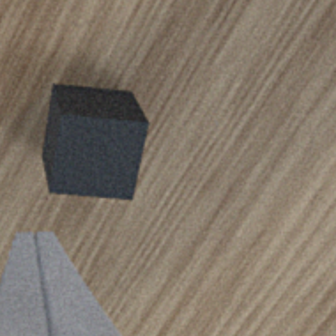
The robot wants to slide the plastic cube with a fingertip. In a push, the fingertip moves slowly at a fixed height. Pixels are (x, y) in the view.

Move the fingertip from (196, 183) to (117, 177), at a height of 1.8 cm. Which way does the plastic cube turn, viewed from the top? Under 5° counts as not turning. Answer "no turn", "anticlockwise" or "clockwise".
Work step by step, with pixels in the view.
In the view, it goes mostly left.
The center of mass is at (91, 140). Projected to the push's height, it's at (95, 151).
The push's line passes below the center of mass.
Pushing left, below the center of mass, turns it clockwise.
Answer: clockwise
